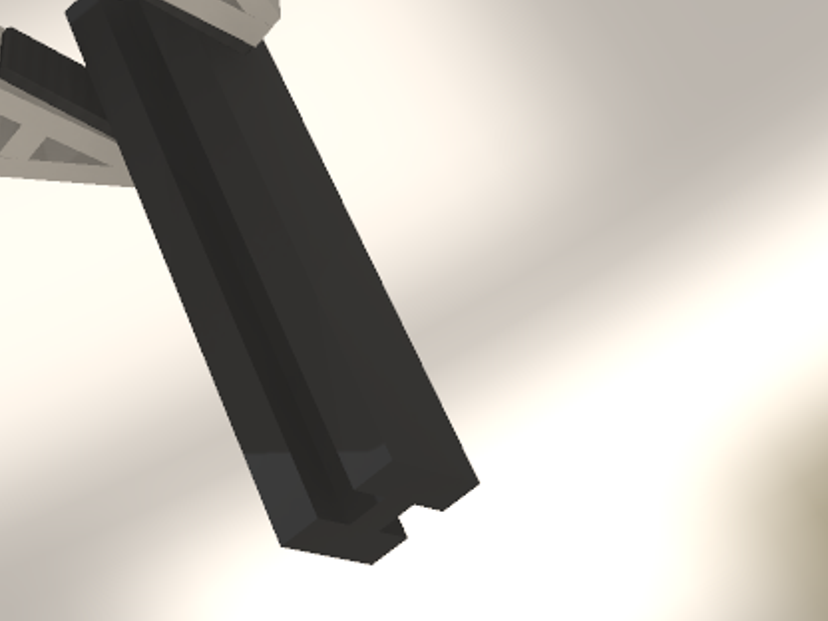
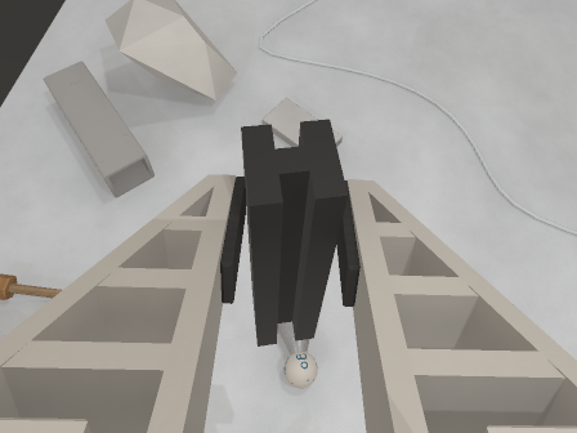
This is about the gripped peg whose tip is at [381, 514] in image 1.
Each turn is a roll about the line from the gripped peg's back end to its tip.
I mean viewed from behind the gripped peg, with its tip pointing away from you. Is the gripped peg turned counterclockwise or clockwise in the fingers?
counterclockwise
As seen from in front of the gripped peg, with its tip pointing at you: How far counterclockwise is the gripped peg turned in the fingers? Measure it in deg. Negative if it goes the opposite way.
-9.3
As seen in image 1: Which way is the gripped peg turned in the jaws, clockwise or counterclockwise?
clockwise
